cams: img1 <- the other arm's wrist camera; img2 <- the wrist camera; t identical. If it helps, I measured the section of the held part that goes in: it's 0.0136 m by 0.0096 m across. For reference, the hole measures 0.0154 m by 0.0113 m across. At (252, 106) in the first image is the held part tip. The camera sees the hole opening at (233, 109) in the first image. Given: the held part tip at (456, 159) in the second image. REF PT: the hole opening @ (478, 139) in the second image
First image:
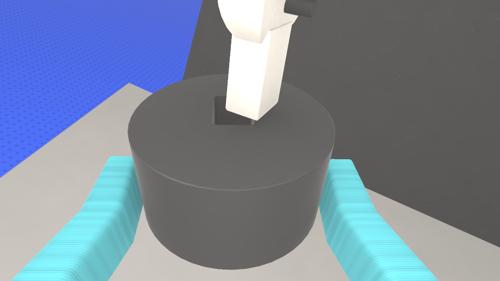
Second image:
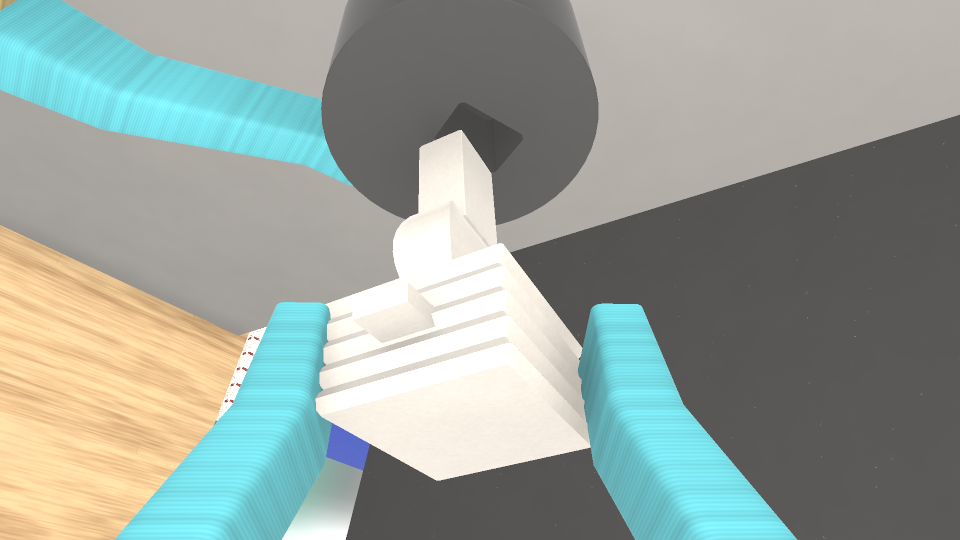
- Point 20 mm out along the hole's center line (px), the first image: (234, 39)
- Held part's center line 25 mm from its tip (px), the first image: (265, 10)
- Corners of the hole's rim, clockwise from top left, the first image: (214, 95), (252, 96), (254, 125), (211, 124)
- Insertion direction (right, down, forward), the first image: [-0.04, 0.80, 0.60]
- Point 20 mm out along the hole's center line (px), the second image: (481, 204)
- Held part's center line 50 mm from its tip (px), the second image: (464, 382)
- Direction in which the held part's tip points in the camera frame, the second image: [-0.05, -0.80, 0.60]
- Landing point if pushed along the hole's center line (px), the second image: (456, 152)
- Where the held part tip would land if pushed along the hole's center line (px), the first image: (252, 113)
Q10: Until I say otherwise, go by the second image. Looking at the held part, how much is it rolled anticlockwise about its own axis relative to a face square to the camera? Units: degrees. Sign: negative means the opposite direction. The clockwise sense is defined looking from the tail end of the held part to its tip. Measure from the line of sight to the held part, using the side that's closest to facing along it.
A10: 27
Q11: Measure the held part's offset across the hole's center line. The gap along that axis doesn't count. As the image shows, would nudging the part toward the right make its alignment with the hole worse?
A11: No
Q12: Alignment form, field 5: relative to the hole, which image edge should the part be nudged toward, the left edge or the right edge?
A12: Right edge
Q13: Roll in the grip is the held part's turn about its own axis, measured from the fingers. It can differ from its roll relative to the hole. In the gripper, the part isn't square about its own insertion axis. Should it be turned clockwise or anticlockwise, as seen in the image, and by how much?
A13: clockwise, 28°
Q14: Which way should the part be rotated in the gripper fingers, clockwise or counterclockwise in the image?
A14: Clockwise
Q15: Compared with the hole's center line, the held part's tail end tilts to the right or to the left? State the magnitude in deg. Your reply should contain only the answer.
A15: Right, 1°
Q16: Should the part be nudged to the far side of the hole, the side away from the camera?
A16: No
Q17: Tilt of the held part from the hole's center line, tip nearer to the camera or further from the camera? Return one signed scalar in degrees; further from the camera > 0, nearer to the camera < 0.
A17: -6
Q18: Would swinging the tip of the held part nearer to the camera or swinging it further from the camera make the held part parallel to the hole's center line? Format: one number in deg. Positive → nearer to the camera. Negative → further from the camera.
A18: -6
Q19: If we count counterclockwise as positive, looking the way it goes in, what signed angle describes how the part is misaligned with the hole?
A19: -30°
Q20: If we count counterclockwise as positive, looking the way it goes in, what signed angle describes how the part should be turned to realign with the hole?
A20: 30°
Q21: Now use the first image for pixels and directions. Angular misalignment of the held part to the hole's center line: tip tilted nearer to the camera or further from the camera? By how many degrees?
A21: Nearer, 5°
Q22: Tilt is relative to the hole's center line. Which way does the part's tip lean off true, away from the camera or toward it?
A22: Toward
